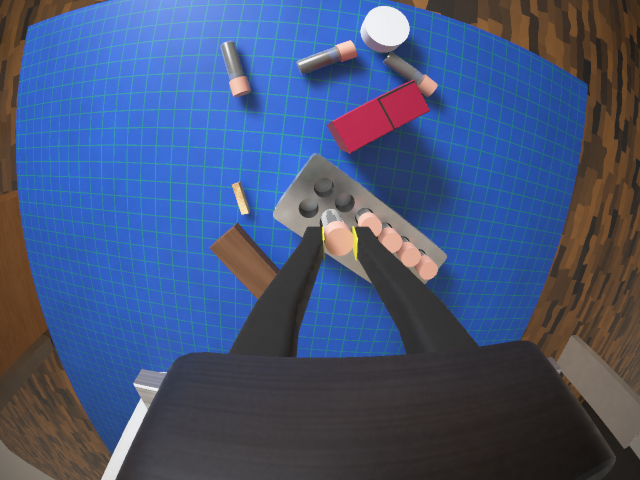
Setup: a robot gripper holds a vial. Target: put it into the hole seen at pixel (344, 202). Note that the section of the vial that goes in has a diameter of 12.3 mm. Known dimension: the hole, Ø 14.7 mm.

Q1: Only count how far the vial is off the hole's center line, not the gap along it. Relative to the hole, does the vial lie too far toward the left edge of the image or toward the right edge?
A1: It lies too far toward the left edge.
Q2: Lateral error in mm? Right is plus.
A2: -12.3 mm
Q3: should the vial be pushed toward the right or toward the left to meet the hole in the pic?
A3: toward the right
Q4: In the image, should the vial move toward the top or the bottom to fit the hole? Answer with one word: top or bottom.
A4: top
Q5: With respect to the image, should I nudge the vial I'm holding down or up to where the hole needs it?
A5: up
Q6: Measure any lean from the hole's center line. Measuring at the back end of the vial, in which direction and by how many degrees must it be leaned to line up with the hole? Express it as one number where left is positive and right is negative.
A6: +2°
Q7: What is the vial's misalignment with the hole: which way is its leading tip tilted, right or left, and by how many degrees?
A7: Left, 2 degrees
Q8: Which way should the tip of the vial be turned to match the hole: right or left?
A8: Right
